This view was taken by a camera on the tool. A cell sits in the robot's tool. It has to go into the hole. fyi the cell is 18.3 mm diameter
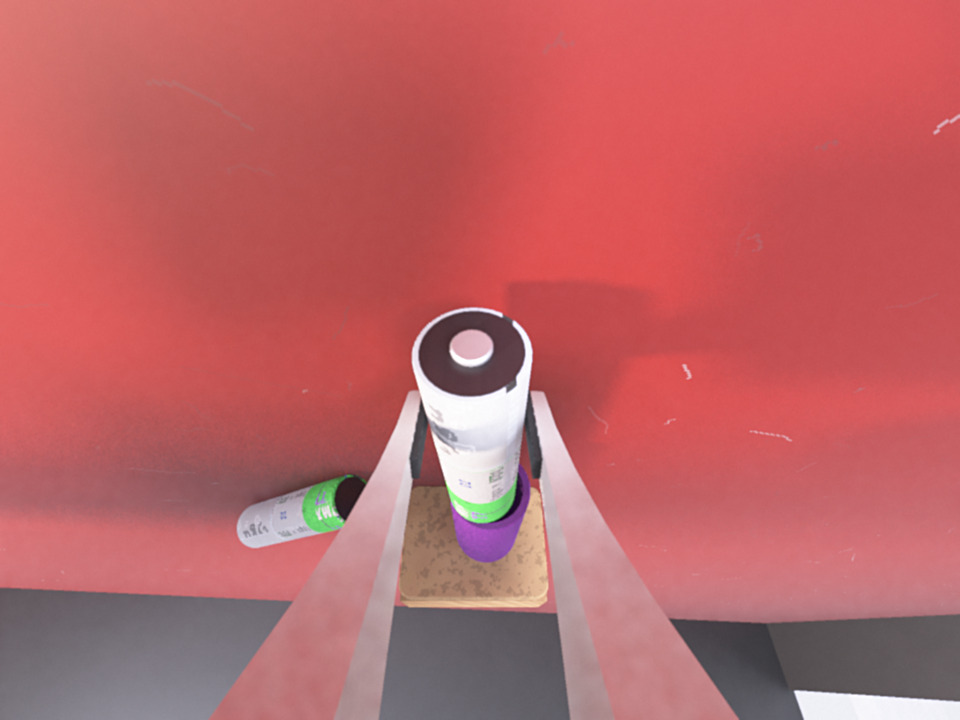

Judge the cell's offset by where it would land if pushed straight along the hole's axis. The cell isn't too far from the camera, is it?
No, it isn't.
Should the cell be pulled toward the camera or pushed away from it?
pushed
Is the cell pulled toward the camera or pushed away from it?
pulled
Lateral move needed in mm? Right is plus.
2.2 mm
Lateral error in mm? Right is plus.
-2.2 mm
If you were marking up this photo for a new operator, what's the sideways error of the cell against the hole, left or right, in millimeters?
Left, 2.2 mm
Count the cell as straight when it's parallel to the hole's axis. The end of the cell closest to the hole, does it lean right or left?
It leans right.
